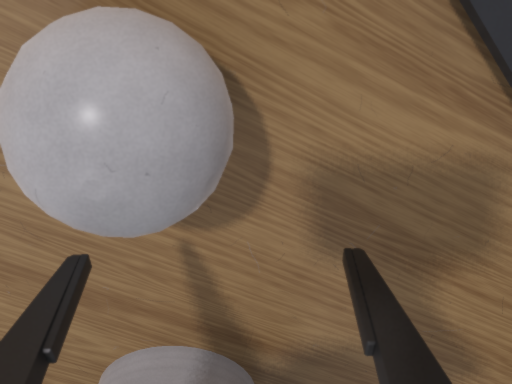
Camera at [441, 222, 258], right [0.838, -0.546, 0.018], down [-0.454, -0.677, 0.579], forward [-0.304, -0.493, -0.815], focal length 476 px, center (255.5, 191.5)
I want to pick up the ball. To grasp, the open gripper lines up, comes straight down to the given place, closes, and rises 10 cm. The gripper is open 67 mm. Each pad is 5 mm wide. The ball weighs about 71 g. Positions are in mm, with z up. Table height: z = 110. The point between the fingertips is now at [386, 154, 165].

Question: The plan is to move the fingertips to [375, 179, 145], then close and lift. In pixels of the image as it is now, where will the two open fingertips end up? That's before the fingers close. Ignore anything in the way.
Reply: [16, 172] and [255, 166]

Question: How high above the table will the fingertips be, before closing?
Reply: 35 mm

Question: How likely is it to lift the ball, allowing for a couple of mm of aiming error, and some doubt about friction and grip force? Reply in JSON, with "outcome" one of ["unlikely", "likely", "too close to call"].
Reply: {"outcome": "likely"}

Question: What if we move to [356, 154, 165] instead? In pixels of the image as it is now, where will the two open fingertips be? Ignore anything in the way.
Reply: [14, 302] and [250, 296]

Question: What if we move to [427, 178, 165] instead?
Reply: [152, 112] and [464, 105]
